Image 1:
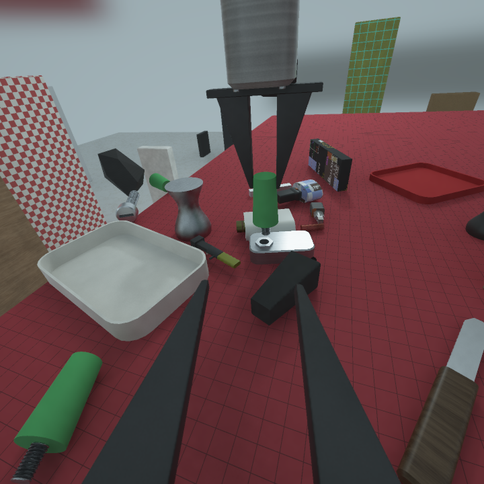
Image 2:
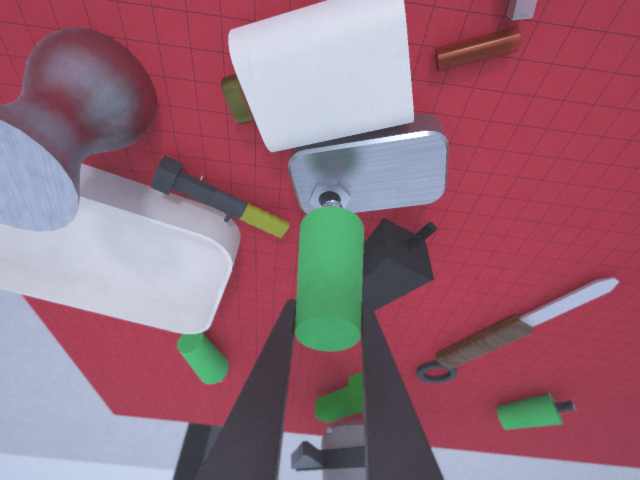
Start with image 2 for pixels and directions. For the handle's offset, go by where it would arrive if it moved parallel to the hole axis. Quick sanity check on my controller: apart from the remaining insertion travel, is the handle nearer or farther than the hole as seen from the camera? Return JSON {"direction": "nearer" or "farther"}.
{"direction": "nearer"}

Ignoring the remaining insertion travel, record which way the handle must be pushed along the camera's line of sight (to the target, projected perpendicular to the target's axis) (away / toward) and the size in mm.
Away, 2.8 mm

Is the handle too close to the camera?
Yes.

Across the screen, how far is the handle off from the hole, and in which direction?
1.5 mm to the right

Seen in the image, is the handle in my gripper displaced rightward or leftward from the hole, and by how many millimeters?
Rightward, 1.5 mm

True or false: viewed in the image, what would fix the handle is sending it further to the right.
False
